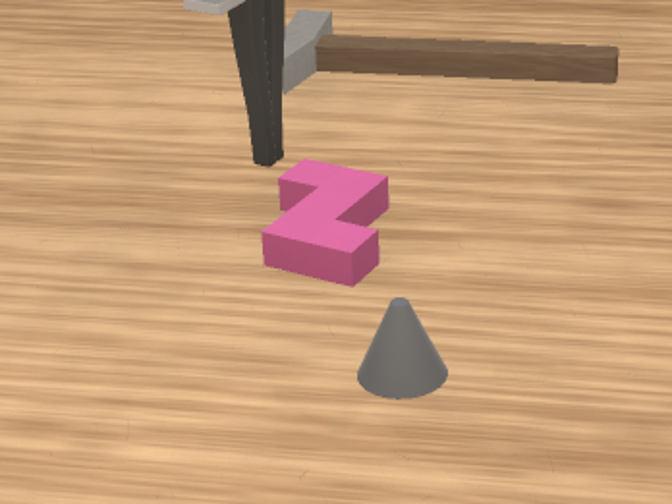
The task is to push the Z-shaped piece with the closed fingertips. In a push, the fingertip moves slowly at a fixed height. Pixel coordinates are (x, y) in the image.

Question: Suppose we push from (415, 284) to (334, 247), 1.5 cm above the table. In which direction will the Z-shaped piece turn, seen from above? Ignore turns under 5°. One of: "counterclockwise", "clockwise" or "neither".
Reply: clockwise
